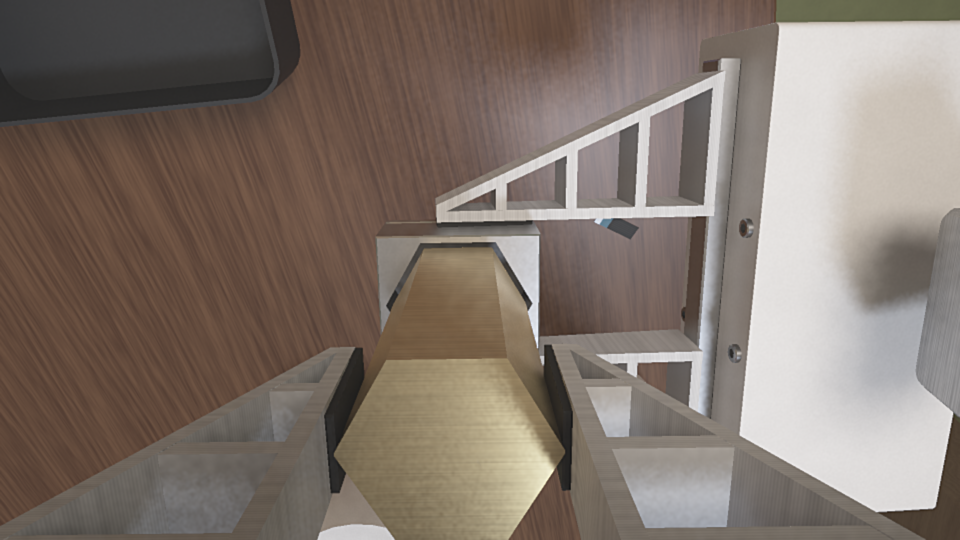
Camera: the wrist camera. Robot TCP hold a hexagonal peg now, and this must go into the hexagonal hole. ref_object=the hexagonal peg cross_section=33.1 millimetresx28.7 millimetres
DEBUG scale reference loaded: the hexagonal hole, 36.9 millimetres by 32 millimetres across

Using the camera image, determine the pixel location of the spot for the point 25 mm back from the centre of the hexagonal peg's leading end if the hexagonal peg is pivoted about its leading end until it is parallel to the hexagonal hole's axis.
[456, 340]

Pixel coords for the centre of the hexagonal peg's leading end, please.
[459, 303]

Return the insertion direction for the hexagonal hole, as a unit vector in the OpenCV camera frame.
[0.00, -0.25, 0.97]

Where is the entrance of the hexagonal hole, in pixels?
[459, 304]

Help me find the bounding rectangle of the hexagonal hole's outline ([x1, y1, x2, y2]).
[390, 242, 528, 364]

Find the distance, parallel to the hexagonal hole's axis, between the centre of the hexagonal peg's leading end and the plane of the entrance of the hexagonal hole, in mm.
0 mm

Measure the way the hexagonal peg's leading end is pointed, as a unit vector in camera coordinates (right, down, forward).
[0.01, -0.24, 0.97]

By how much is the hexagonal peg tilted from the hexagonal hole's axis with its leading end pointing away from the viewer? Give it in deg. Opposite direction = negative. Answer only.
0

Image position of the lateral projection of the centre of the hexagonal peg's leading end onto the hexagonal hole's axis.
[459, 305]

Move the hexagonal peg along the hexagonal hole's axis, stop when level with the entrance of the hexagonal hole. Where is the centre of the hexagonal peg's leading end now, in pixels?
[459, 303]
